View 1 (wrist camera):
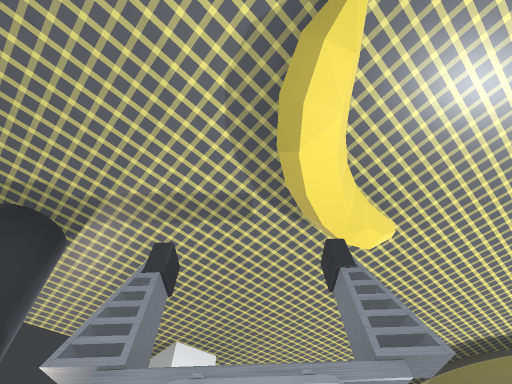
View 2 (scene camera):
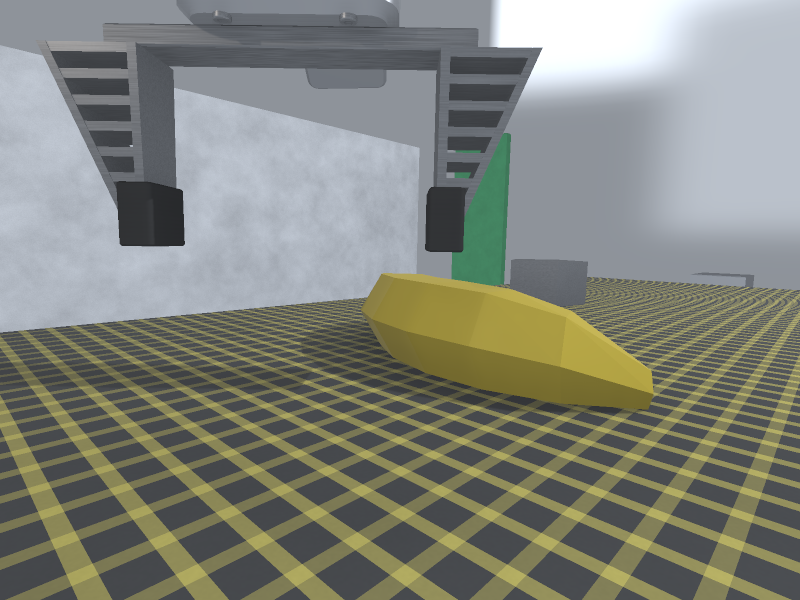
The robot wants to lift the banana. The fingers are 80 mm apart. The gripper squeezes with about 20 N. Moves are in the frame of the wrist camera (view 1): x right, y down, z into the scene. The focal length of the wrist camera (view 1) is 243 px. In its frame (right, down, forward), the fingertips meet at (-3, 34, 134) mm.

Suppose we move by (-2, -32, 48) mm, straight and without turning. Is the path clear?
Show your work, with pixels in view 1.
Path of the gripper's tip: (250, 253) to (249, 194)
Height above the table: 42 mm to -16 mm
After 12 mm, a finger hits the banana at (322, 224).
Answer: No
